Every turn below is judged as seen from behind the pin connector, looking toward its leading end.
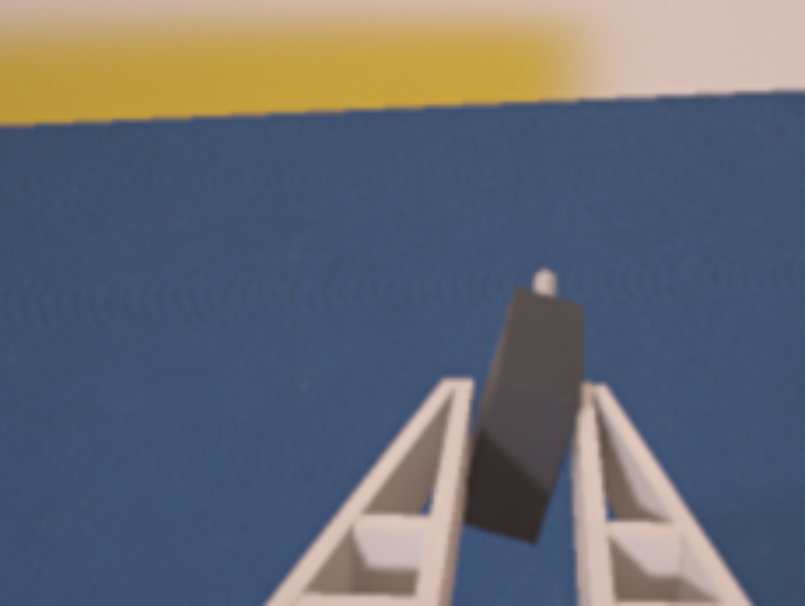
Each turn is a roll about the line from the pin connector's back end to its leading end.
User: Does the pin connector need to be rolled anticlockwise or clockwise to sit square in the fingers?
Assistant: anticlockwise

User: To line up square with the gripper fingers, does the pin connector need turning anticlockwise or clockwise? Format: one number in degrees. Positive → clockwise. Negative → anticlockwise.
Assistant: -14
